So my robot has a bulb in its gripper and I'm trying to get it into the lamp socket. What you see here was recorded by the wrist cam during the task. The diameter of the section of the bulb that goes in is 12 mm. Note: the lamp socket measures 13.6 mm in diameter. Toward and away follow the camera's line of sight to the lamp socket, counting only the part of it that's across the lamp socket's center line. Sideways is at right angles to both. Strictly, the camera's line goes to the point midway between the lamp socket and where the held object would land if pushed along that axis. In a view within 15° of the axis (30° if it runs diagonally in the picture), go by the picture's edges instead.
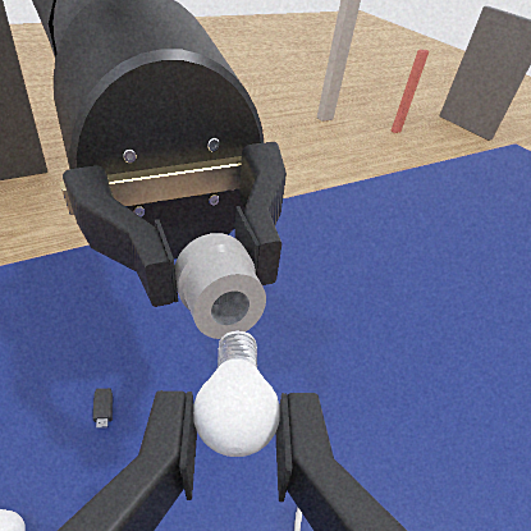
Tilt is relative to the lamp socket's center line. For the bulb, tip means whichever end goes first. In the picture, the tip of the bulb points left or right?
right

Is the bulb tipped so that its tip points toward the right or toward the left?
Its tip points toward the right.

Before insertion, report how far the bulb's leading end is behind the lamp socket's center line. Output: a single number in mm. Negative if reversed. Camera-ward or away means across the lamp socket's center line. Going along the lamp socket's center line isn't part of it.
-2.8
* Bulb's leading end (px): [237, 344]
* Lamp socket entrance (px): [230, 308]
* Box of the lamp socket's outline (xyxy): [211, 291, 249, 325]
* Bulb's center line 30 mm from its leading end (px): [236, 424]
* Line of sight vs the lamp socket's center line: 41°
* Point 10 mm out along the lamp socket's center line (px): [239, 327]
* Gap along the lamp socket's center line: 18.9 mm
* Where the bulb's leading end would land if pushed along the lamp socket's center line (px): [219, 307]
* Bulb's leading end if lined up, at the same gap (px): [249, 345]
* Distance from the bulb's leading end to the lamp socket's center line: 4.1 mm
